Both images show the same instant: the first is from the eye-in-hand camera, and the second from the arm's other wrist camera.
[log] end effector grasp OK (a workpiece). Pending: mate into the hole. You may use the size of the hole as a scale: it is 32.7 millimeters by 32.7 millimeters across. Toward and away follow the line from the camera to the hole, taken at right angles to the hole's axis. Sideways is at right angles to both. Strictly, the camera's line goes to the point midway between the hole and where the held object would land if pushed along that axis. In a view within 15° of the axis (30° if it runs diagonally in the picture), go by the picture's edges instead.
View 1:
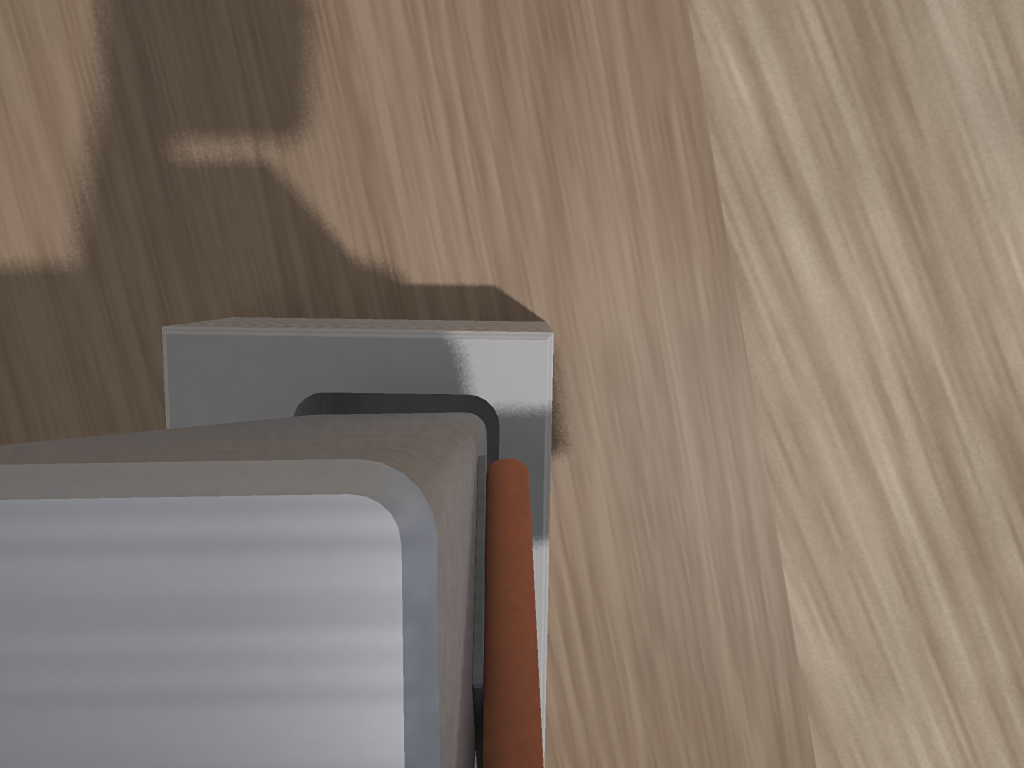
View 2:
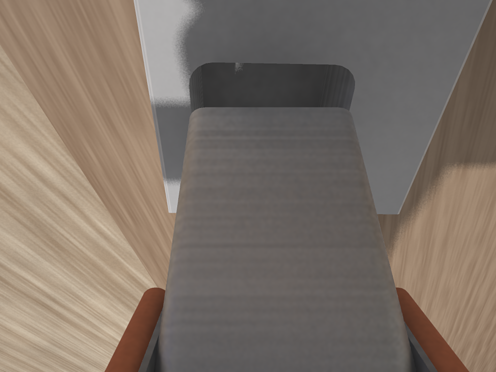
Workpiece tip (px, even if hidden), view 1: (392, 509)
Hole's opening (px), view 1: (396, 494)
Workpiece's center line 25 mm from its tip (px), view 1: (362, 539)
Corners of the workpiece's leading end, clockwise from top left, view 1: (302, 422), (478, 420), (481, 596), (304, 599)
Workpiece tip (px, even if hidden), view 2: (268, 159)
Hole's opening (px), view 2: (268, 134)
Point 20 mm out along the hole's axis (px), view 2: (275, 200)
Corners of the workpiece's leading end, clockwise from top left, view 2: (195, 108), (346, 108), (323, 198), (208, 198)
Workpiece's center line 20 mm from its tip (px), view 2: (271, 246)
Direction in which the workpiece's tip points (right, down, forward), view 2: [0.00, -0.78, 0.62]
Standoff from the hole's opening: 8.3 mm
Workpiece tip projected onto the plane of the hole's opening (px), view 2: (265, 134)
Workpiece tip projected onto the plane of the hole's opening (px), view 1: (400, 494)
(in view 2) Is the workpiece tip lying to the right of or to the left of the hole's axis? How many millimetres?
0.6 mm left
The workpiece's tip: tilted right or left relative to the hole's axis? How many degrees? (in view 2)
2° right
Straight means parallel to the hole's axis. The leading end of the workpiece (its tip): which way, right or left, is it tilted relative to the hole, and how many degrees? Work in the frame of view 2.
Right, 2°
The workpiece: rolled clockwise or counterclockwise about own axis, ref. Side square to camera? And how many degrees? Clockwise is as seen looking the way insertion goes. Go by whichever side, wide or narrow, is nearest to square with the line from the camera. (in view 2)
4° clockwise
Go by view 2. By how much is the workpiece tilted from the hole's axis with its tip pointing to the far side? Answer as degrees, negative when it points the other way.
-8
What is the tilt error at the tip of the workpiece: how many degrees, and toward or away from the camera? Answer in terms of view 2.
8° toward the camera
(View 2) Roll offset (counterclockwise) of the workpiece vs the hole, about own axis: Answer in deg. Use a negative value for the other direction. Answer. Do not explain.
2
